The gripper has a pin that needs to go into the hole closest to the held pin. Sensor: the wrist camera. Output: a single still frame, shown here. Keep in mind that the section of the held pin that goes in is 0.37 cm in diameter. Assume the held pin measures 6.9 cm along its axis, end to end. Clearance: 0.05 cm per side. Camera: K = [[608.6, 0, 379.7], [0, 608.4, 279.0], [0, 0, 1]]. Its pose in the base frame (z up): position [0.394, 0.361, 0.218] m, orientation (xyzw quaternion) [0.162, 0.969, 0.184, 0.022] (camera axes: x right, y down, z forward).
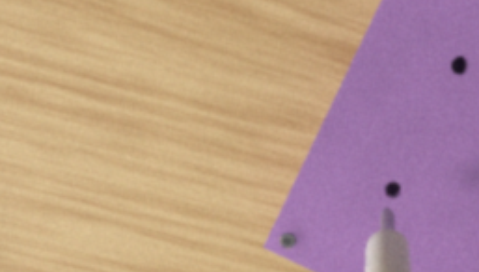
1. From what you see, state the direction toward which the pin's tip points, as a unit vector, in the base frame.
[-0.06, -0.13, -0.99]
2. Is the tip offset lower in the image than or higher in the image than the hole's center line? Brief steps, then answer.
Tip at [387, 207], hole at [392, 190]
Gap along the axis ≈ 14.1 mm
Pushed straight in, it lands at [385, 194]
Its miss has a component of 4.8 px toward the bottom of the picture
Scale that way ≈ 3.5 px/mm
Offset = 4.8 / 3.5 = 1.4 mm
=> Lower
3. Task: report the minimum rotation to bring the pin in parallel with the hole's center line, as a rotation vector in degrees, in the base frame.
[7, -4, 0]
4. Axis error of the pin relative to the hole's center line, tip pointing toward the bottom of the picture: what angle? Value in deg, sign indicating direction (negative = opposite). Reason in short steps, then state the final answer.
Tip at [387, 207]
30 mm back along its center line: [388, 261]
If it were straight, that would be at [391, 243]
The difference has a component of 18.8 px toward the bottom of the picture
At about 4.4 px/mm, that's 18.8 / 4.4 = 4.3 mm
Its rear end leans asin(4.3 / 30) = 8° that way, so its tip points toward the top of the picture
=> -8
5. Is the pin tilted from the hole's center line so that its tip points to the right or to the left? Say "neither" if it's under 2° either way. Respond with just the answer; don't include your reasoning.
neither
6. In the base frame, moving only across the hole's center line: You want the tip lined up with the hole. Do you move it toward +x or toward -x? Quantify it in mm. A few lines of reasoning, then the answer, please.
Move to the right ≈ 2.0 mm, along [-0.95, 0.32, 0.00]
Move toward the bottom of the picture ≈ -1.4 mm, along [0.32, 0.95, 0.00]
x: 2.0 × -0.95 + -1.4 × 0.32 = -2.3 mm
=> 2.3 mm -x
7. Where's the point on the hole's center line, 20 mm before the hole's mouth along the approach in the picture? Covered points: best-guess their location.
[395, 208]
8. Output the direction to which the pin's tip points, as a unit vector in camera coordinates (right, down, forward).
[0.00, -0.49, 0.87]
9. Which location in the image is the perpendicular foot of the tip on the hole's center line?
[394, 202]
